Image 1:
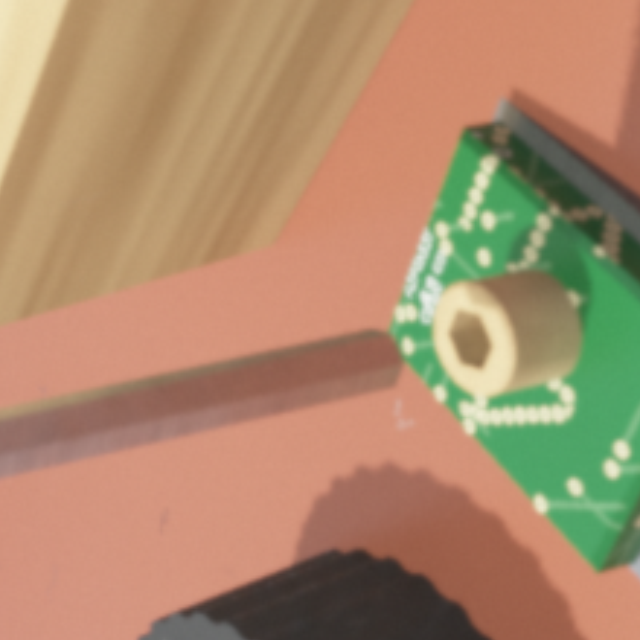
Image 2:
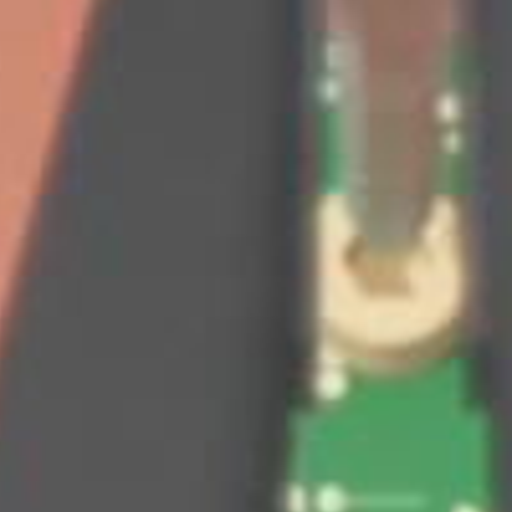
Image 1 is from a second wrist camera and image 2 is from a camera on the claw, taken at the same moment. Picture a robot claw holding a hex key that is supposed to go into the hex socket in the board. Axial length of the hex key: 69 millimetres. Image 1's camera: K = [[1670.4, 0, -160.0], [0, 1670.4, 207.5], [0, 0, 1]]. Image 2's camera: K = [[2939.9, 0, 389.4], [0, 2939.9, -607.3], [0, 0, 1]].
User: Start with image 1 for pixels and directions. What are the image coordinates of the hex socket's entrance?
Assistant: (470, 339)

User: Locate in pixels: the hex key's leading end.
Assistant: (387, 356)

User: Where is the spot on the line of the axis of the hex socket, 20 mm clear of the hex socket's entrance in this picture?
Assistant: (289, 379)

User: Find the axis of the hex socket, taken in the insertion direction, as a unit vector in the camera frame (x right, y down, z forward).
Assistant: [0.93, -0.15, 0.32]

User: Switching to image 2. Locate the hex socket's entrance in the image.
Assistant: (388, 257)

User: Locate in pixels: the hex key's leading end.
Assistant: (390, 213)

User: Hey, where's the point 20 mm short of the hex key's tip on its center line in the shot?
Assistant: (390, 108)

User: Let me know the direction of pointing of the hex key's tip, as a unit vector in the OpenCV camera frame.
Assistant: [0.00, 0.53, 0.85]

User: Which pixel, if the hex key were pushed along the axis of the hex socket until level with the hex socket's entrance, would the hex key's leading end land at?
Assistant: (390, 256)

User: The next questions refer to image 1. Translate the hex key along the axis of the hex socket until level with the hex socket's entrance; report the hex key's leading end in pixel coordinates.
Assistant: (470, 338)

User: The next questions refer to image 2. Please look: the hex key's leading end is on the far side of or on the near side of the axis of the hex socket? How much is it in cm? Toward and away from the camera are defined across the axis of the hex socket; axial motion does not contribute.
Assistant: 0.00 cm

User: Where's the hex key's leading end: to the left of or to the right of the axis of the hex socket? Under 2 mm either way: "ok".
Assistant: ok

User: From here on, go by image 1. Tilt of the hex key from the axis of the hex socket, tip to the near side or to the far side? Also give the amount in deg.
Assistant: Far side, 0.1 degrees

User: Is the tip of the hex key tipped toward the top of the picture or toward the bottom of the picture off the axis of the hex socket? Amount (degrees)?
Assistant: Up, 0.2 degrees
